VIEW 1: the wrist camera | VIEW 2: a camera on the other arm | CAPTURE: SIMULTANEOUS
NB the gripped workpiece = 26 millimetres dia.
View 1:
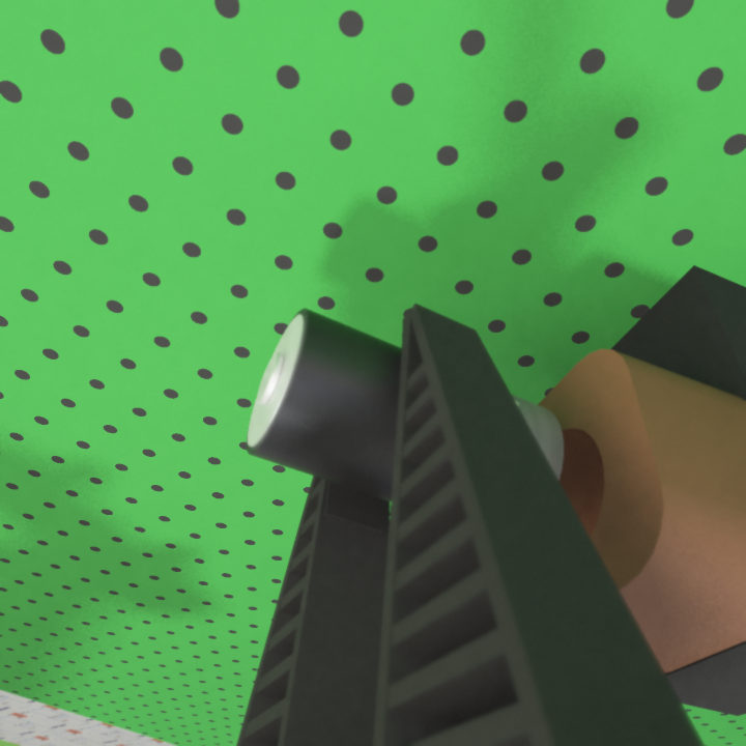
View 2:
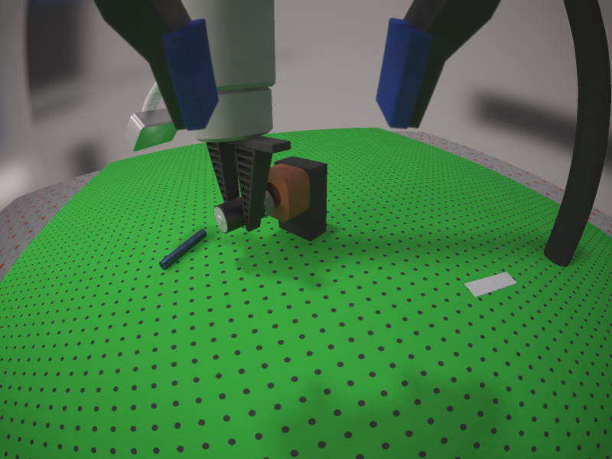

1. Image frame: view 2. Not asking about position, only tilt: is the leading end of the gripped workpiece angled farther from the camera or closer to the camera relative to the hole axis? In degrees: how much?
4.3° closer
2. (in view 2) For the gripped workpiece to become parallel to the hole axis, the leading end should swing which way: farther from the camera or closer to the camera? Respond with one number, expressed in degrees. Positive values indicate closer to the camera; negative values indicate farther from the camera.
-4.3
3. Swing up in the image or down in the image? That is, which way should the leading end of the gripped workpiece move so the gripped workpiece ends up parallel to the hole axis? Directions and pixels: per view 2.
up
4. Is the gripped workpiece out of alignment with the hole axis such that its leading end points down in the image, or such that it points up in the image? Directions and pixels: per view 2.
down
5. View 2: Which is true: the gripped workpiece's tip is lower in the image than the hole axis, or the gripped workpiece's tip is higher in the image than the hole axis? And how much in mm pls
4 mm lower
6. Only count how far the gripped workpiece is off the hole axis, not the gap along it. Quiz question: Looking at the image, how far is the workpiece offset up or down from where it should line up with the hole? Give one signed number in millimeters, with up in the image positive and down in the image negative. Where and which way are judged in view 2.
-4 mm
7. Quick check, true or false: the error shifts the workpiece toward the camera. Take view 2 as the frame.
False
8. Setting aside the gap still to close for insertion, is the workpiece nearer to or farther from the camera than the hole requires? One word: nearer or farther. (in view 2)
farther
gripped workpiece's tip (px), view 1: (519, 471)
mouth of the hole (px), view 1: (557, 497)
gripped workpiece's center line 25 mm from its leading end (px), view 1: (404, 428)
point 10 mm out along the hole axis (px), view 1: (510, 483)
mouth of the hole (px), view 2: (270, 195)
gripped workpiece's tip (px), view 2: (266, 202)
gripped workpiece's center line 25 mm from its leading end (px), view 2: (244, 210)
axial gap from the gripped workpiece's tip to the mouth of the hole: 7 mm
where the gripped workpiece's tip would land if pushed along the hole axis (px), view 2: (271, 199)
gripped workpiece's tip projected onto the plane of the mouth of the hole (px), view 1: (551, 481)
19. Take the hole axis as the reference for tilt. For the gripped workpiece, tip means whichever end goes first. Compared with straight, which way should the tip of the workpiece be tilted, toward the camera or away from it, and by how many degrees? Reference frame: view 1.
Toward the camera, 4.3°
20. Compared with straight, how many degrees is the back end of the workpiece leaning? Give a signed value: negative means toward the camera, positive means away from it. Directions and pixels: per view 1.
-4.3°
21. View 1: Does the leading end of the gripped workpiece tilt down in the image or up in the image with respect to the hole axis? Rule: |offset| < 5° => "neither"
neither
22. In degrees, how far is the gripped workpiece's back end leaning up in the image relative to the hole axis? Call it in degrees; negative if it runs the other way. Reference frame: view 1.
3.0
